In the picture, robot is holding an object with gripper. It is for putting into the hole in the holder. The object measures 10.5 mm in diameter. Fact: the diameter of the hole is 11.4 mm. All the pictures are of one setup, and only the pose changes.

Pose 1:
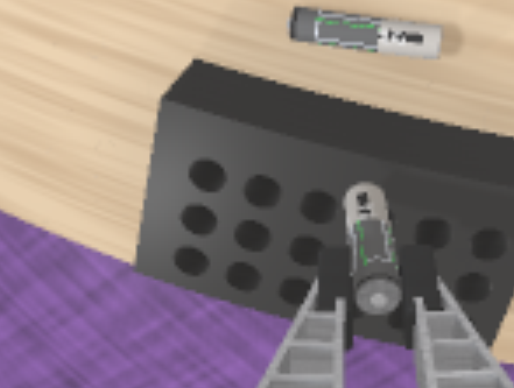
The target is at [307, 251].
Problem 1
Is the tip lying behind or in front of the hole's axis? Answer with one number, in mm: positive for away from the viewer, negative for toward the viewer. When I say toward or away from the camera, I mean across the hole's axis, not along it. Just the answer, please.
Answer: -29.8

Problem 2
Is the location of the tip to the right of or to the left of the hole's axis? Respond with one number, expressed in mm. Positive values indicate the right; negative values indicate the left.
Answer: 11.5

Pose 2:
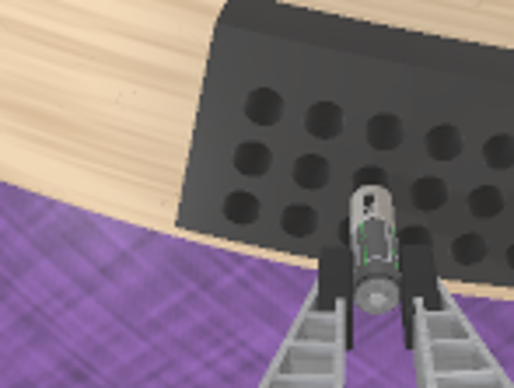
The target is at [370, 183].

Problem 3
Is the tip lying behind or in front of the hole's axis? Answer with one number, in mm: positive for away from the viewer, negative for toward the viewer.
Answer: 0.0

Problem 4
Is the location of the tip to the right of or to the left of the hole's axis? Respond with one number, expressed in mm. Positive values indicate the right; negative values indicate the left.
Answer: 0.0

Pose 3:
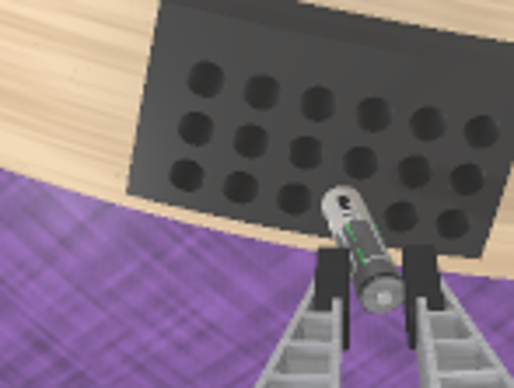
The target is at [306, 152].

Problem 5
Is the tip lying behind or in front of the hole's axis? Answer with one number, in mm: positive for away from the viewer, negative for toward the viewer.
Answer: 1.1

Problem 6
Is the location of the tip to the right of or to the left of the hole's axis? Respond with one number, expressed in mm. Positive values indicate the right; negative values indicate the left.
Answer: 9.4

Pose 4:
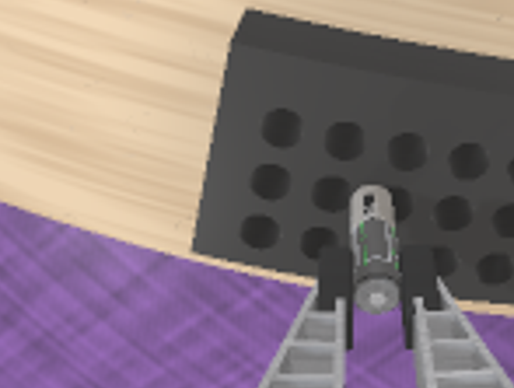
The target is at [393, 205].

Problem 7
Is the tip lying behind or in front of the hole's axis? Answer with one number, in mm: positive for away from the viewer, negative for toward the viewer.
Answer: -2.4

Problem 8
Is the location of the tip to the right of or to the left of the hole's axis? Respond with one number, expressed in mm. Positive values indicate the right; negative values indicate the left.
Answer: -5.5
